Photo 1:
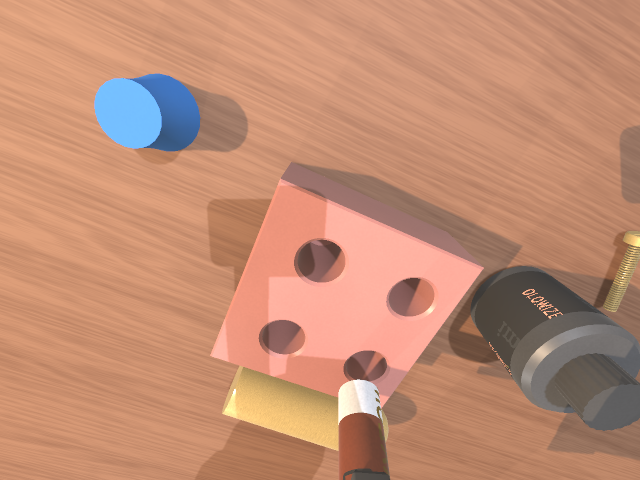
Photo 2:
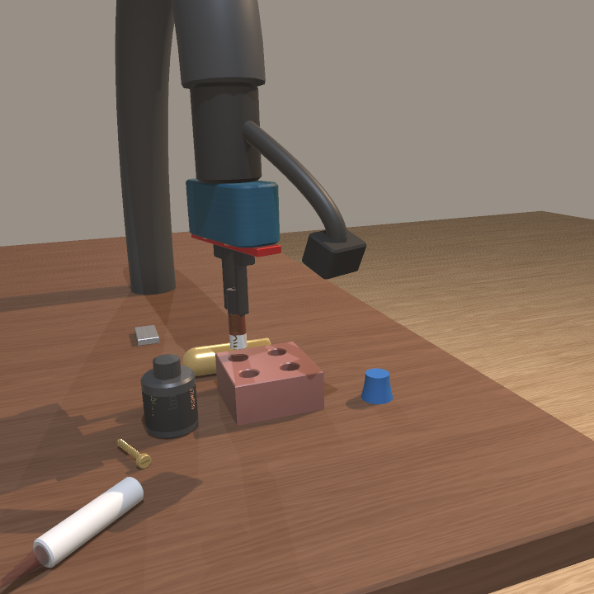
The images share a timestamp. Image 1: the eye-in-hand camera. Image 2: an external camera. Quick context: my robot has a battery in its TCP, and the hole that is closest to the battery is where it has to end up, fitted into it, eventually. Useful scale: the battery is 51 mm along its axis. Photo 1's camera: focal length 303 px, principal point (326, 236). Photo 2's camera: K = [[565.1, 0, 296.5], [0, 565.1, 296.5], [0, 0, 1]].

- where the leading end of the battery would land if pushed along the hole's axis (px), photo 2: (239, 355)
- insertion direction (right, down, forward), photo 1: [-0.01, -0.38, 0.93]

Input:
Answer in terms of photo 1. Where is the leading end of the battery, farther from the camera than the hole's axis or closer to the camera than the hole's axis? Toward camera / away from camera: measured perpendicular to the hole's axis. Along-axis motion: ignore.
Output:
farther

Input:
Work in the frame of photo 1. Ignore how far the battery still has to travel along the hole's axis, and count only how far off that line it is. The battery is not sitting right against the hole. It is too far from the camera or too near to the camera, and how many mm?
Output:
Too far from the camera, by 2.9 mm.
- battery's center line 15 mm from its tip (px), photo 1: (361, 435)
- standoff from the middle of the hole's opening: 7.5 mm
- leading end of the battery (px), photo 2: (238, 347)
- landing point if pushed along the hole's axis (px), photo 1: (356, 375)
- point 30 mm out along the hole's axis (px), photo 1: (380, 451)
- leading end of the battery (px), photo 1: (358, 392)
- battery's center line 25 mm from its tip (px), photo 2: (236, 318)
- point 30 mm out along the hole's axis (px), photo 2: (236, 323)
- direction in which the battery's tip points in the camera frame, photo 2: [0.04, 0.98, 0.20]

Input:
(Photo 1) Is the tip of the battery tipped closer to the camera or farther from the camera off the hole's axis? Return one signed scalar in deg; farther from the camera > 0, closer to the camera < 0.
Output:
-4

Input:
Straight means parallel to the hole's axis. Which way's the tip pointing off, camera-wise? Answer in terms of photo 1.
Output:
Toward the camera.
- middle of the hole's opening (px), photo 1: (366, 368)
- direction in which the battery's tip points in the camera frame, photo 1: [0.04, -0.45, 0.89]
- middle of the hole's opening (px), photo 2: (238, 357)

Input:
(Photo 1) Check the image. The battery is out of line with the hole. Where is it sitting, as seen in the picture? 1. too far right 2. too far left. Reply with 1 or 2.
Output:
2

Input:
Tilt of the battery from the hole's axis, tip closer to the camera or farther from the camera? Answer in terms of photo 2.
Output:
closer

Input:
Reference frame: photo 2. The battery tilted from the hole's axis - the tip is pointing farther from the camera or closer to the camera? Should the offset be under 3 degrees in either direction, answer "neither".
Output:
closer
